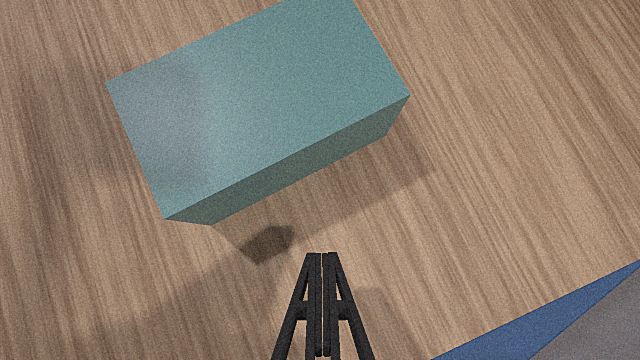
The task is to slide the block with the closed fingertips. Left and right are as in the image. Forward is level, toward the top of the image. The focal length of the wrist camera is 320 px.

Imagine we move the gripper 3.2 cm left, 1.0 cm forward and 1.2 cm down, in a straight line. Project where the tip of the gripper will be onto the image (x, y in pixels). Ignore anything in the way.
[239, 231]

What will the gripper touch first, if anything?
Nothing

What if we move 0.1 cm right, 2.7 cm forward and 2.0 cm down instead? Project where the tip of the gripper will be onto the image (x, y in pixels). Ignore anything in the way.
[323, 189]

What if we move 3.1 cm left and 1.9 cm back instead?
[230, 315]

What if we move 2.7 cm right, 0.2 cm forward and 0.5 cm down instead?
[396, 251]

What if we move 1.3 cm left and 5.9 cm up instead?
[243, 276]
